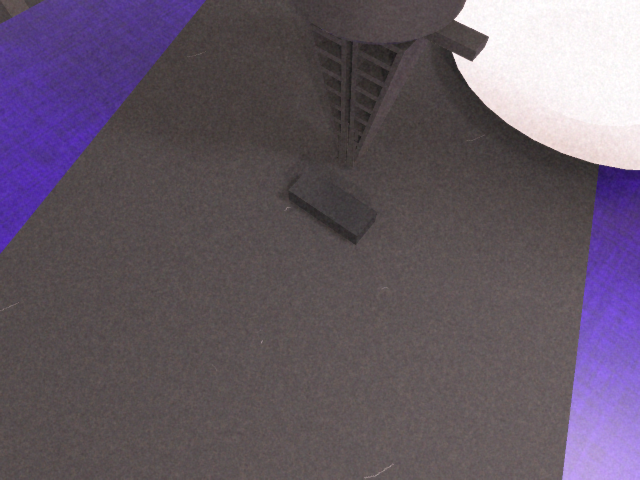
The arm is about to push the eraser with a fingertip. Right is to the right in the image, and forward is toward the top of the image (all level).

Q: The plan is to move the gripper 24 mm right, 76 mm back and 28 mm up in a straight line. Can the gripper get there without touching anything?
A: Yes.
